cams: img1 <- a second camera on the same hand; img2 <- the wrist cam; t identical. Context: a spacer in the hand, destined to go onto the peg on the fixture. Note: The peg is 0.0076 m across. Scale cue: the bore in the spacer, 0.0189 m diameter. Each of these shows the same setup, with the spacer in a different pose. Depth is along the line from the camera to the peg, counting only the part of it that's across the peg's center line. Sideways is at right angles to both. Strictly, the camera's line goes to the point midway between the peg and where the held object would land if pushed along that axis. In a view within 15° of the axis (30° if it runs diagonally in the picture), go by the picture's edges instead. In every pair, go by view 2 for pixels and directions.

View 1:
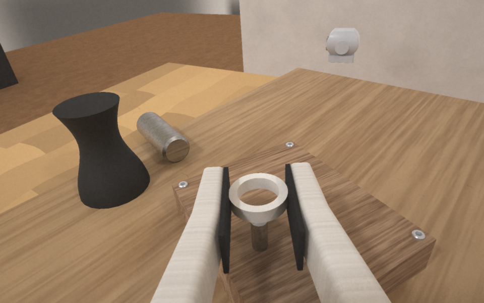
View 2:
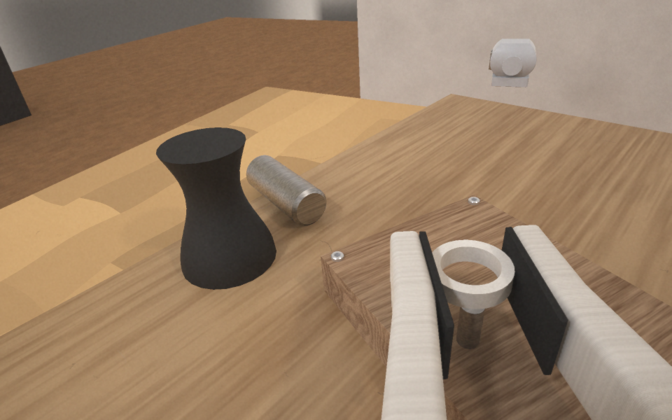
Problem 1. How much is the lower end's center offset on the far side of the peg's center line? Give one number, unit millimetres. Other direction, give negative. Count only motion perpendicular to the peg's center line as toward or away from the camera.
8
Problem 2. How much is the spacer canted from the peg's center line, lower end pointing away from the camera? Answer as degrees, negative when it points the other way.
1.1

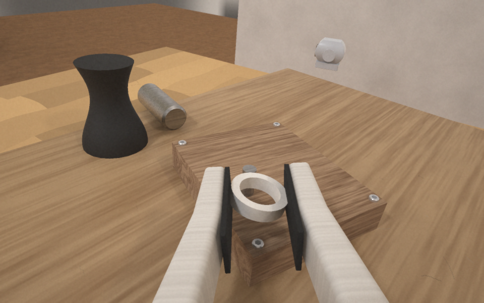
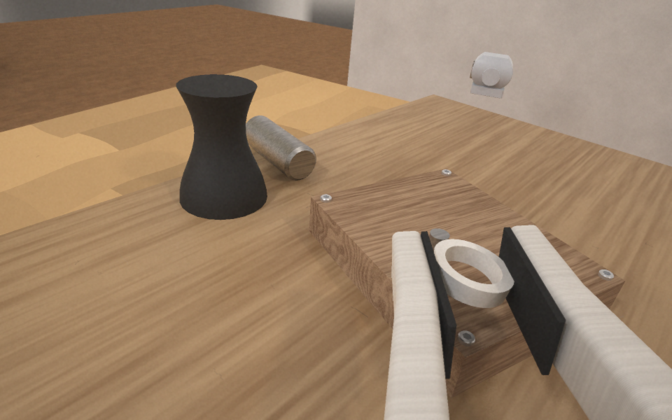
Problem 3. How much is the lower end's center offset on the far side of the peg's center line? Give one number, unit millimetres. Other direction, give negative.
-26
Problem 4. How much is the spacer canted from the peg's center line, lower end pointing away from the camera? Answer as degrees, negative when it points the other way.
-3.8

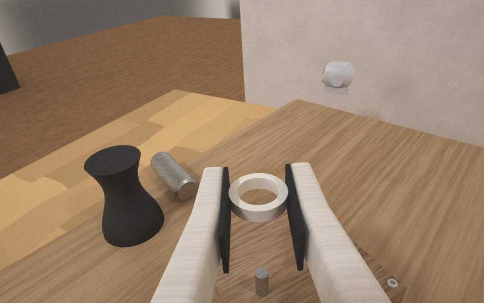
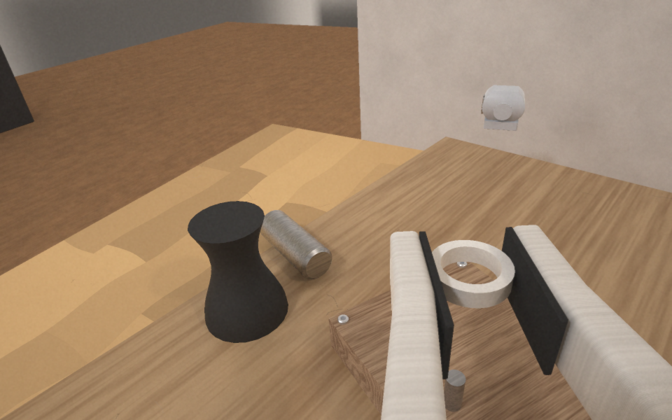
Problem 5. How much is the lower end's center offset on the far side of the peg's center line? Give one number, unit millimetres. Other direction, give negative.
0
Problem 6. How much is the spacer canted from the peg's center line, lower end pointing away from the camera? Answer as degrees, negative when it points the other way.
0.0

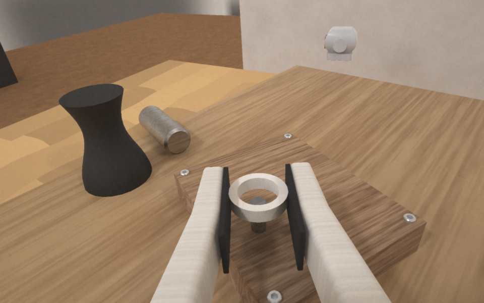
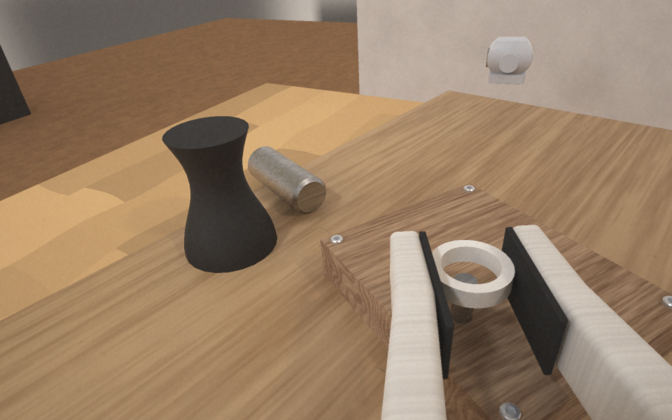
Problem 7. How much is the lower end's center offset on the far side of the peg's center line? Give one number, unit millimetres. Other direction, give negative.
-1
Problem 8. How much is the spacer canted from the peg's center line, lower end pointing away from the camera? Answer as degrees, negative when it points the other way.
0.1
